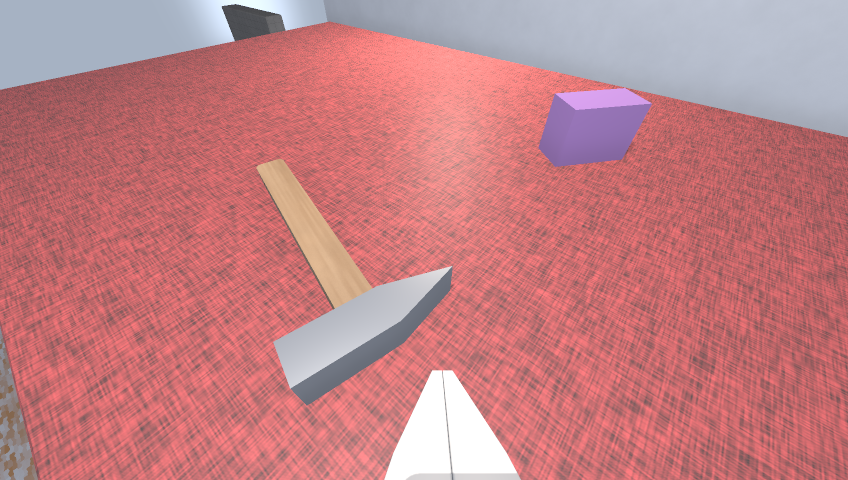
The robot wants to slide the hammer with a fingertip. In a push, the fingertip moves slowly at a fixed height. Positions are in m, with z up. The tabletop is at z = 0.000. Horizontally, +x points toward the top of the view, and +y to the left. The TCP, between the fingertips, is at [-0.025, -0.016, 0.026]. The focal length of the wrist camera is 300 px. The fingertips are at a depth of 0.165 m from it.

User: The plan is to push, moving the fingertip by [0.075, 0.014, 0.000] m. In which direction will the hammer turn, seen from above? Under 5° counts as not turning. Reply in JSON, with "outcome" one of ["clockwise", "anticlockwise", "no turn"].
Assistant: {"outcome": "anticlockwise"}

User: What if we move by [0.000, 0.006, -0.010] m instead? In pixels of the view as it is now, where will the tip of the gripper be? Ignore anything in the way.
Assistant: [430, 385]

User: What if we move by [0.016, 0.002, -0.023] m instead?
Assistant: [435, 365]
